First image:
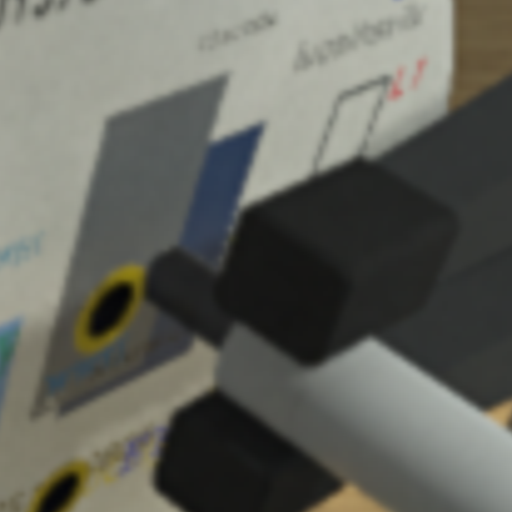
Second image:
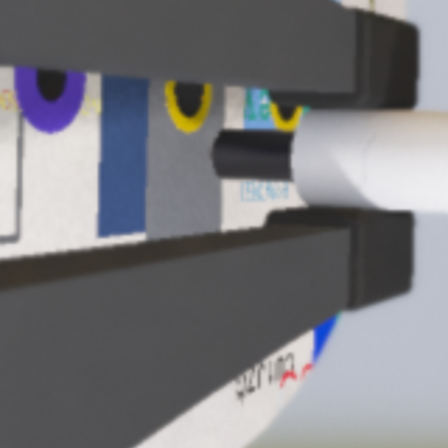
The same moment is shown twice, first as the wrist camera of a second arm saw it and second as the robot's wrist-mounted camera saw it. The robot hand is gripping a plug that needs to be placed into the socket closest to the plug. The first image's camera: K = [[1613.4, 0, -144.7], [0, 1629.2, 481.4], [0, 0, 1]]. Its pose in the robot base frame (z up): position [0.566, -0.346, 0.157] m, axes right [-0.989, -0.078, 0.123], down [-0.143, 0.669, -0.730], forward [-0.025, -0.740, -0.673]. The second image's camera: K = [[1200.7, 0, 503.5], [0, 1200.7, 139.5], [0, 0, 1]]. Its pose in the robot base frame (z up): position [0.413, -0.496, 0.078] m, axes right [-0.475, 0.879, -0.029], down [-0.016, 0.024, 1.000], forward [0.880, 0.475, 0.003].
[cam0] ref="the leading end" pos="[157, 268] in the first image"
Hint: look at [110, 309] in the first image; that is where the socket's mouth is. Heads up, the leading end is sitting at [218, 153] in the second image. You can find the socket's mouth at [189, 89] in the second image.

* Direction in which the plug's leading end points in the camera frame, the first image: [-0.64, -0.58, 0.51]
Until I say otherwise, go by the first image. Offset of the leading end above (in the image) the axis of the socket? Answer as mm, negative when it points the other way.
5.2
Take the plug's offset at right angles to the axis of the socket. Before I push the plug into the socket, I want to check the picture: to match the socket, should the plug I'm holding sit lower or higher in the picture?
lower
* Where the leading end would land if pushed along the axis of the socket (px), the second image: [188, 152]
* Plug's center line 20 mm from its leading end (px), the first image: [343, 399]
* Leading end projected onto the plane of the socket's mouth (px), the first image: [126, 247]
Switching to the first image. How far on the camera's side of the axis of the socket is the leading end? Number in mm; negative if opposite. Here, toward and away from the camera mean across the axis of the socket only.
4.3
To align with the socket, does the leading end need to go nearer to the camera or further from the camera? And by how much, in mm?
4.3 mm further
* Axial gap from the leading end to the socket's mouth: 3.6 mm
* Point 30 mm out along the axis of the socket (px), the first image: [381, 508]
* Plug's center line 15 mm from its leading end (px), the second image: [349, 158]
